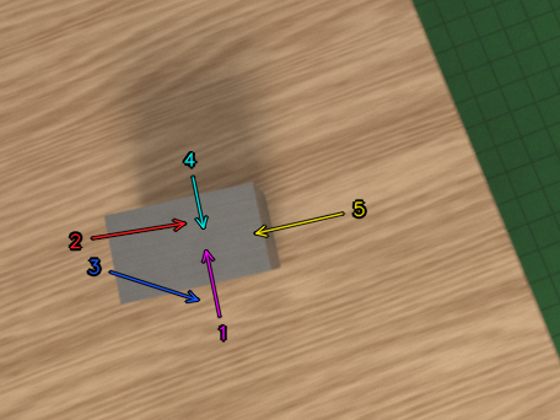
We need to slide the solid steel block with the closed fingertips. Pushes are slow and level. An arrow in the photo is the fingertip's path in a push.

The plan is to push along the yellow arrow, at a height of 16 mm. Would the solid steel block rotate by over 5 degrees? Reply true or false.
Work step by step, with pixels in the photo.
The push goes from (342, 213) to (256, 233).
In the photo, it goes mostly left.
The center of mass is at (200, 244). Projected to the push's height, it's at (206, 244).
The push's line passes through the center of mass.
Pushing left, through the center of mass, slides it with almost no turn.
Answer: false
